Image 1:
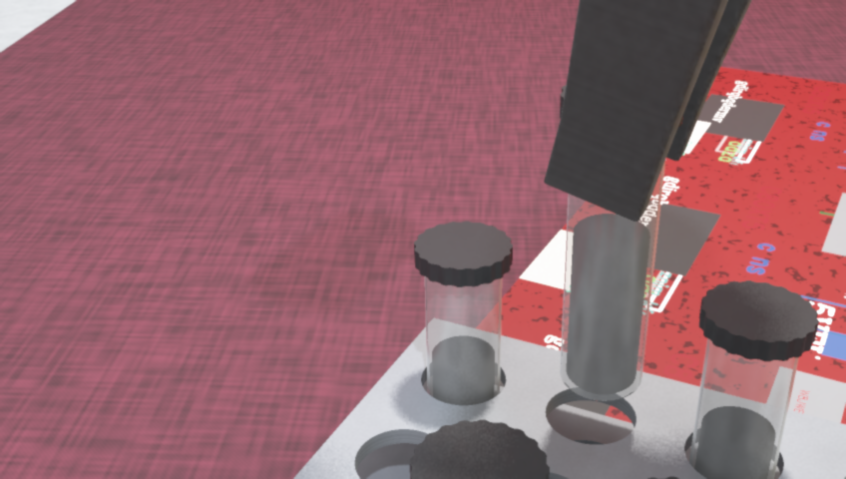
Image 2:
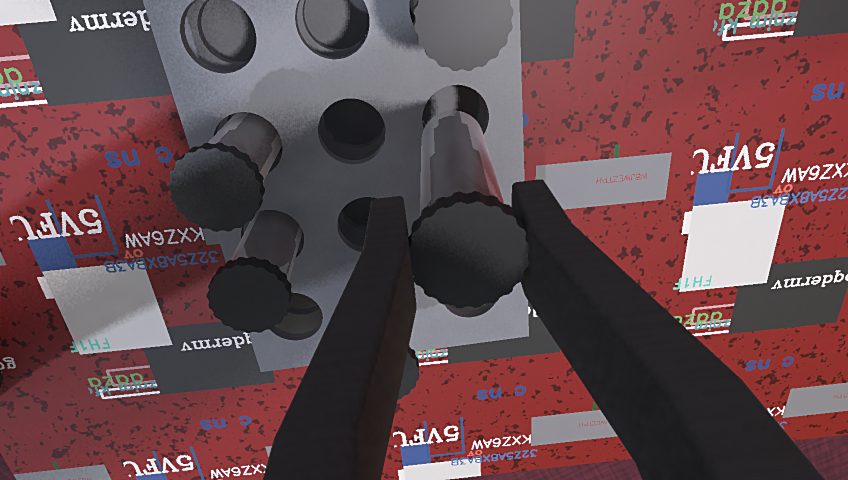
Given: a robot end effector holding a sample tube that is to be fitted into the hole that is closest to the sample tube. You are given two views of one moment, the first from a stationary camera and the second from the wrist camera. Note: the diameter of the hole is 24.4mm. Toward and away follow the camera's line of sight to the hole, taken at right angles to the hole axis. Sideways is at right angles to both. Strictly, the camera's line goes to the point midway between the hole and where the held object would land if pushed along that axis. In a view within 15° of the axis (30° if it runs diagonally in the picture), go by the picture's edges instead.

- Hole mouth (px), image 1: (590, 414)
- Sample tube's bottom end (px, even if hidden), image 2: (452, 140)
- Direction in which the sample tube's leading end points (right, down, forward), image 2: [0.00, -0.47, 0.88]
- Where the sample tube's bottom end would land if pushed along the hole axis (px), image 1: (596, 424)
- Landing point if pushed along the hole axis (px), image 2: (447, 127)
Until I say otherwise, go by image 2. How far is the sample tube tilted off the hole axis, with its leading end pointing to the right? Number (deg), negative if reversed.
4.3
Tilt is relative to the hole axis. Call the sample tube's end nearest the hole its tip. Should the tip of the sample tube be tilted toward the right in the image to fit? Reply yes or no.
no
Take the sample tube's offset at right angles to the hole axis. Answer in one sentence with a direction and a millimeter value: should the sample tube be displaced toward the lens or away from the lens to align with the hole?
It should be displaced 1.5 mm toward the lens.
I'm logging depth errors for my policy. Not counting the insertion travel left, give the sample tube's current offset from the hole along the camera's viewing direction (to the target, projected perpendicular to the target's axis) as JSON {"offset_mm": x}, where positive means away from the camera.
{"offset_mm": 1.5}
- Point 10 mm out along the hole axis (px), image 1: (593, 384)
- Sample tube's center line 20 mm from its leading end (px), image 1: (605, 314)
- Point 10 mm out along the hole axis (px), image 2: (459, 126)
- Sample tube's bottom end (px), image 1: (600, 375)
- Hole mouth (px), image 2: (455, 118)
